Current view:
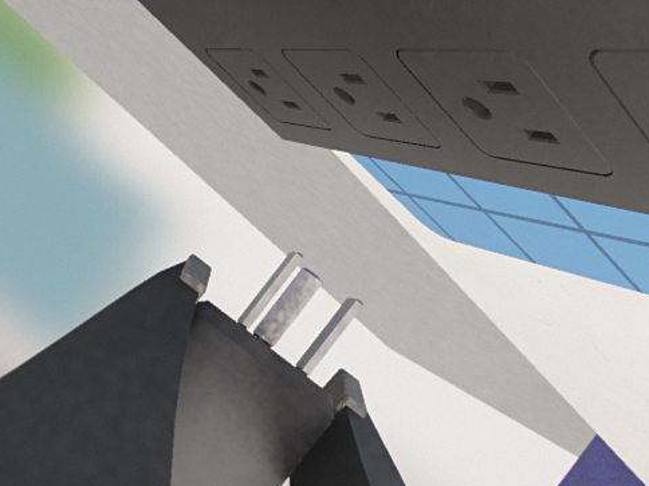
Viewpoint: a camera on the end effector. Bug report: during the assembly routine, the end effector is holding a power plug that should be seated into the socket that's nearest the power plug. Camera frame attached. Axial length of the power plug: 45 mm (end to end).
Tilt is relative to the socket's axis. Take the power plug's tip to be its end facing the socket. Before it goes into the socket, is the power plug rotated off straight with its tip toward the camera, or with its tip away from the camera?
It's rotated with its tip toward the camera.

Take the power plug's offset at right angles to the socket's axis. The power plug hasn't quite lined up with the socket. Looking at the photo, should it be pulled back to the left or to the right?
It should be pulled back to the right.

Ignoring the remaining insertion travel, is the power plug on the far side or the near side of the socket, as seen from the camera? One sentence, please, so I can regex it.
It is on the near side.

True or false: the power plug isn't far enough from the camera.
True
